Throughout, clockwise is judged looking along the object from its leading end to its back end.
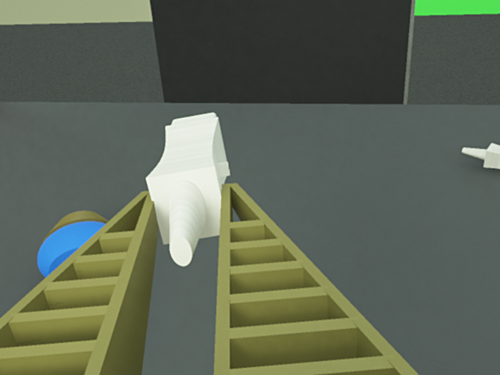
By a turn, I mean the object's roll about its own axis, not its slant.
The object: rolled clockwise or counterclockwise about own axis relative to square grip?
Clockwise
